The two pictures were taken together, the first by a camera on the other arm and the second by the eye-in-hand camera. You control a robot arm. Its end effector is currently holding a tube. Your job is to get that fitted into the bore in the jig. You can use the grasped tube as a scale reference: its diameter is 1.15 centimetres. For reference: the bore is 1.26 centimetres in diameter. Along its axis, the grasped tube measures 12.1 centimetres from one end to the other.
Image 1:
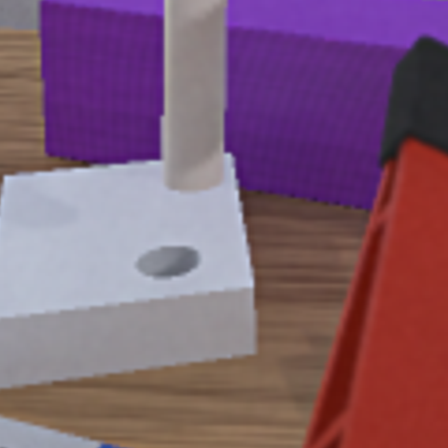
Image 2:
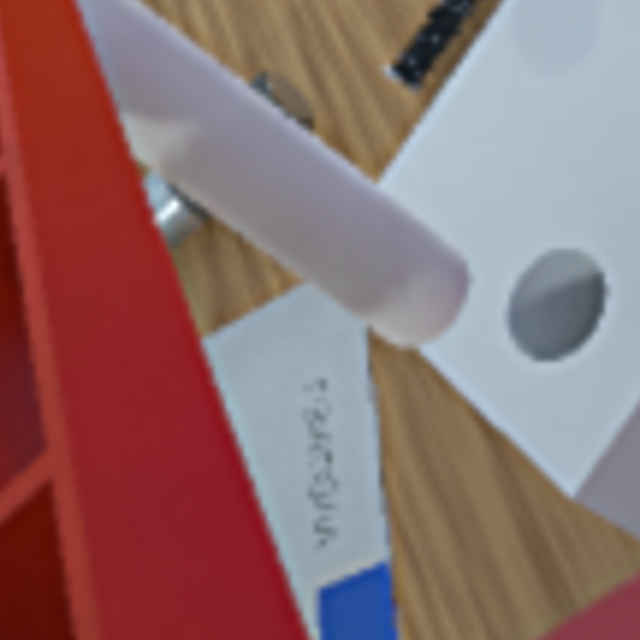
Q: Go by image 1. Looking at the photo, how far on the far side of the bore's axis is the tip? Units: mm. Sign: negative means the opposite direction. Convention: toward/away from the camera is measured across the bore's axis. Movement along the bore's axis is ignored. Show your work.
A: Image 1: tip at (193, 180), bore at (168, 261)
Image 2: tip at (420, 292), bore at (555, 304)
Let g be the gap along the axis, d the offset away from image 1's camera, and s the offset to the right in image 1
s ≈ 5.1 mm
In image 1 it looks 14.3 mm out along the axis: 0.88 g + 0.47 d = 14.3
In image 2 it looks 6.1 mm across the axis (down is positive): -0.99 d + 0.11 s = 6.1
Solving: g = 19.2 mm, d = -5.6 mm
=> -5.6
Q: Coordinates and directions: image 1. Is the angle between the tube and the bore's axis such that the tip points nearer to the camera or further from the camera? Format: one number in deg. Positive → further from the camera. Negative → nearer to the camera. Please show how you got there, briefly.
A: If it were straight, the tube would be seen about 65° from end-on
It's seen about 69° from end-on
Its rear end leans 69 - 65 = 4° further from the camera, so its tip points nearer to the camera
=> -4
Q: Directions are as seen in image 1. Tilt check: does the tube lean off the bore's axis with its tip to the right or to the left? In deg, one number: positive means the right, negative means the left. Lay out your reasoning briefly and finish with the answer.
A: Tip at (193, 180)
30 mm back along its center line: (195, 28)
If it were straight, that would be at (189, 32)
The difference has a component of 6.9 px to the right
At about 5.42 px/mm, that's 6.9 / 5.42 = 1.3 mm
Its rear end leans asin(1.3 / 30) = 2° that way, so its tip points to the left
=> -2
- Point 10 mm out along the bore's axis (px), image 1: (167, 214)
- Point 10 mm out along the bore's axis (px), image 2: (489, 262)
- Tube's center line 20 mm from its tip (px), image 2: (287, 192)
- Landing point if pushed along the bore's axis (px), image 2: (552, 373)
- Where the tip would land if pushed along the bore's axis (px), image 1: (195, 272)
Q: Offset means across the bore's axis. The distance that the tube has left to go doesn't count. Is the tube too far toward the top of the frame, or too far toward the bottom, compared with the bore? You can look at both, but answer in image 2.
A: Too far toward the bottom
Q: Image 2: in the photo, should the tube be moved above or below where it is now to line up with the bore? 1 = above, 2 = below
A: 1
